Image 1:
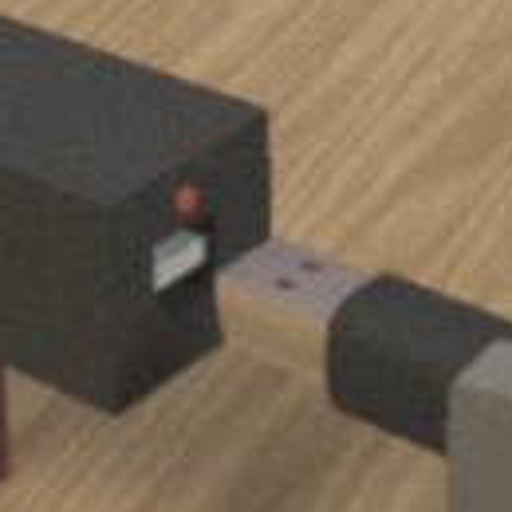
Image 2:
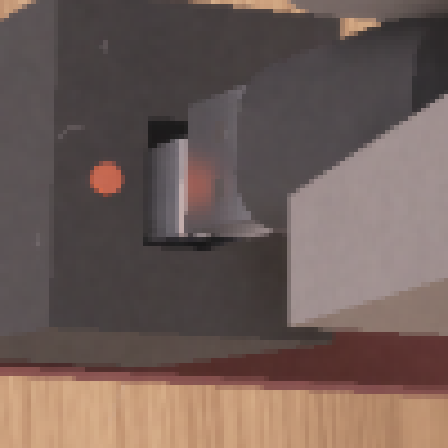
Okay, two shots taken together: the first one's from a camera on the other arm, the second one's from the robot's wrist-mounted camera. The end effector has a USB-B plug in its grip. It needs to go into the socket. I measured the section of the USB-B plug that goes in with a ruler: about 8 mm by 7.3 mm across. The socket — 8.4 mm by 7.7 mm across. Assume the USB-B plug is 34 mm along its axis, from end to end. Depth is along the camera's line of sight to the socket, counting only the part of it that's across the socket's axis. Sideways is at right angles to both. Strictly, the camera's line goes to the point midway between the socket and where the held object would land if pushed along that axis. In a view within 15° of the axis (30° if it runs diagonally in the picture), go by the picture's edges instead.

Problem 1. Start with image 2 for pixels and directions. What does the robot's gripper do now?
It's lined up and straight, so guide it straight in.
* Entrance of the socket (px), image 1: [186, 266]
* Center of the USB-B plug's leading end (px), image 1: [245, 291]
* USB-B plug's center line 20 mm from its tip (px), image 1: [440, 373]
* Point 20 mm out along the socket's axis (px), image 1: [375, 345]
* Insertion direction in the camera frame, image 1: [-0.76, -0.19, 0.61]
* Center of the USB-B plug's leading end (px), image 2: [237, 174]
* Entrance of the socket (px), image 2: [199, 186]
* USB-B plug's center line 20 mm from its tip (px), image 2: [375, 135]
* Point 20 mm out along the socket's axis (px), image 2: [326, 147]
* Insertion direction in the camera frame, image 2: [-0.36, -0.08, 0.93]
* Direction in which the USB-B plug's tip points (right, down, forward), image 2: [-0.36, -0.08, 0.93]
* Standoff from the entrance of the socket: 6.4 mm
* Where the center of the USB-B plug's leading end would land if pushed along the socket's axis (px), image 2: [199, 186]
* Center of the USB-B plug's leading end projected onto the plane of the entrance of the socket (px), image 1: [186, 266]
